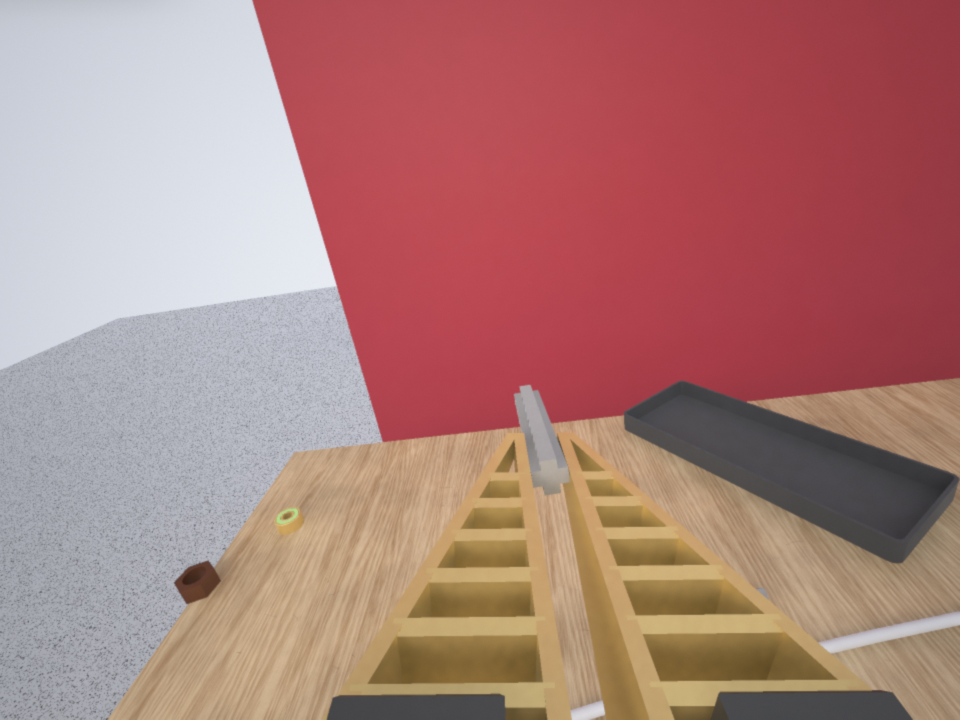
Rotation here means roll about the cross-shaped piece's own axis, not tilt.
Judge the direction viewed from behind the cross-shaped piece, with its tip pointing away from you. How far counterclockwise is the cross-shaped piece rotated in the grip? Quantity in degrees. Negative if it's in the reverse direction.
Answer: 8

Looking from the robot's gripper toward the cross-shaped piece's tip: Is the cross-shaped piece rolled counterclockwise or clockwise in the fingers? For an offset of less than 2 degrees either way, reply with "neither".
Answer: Counterclockwise

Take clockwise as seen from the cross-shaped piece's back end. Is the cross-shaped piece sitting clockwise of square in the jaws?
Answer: No

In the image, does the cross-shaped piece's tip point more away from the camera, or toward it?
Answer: Away

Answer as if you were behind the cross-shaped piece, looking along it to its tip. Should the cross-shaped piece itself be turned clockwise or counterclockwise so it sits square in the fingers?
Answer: Clockwise
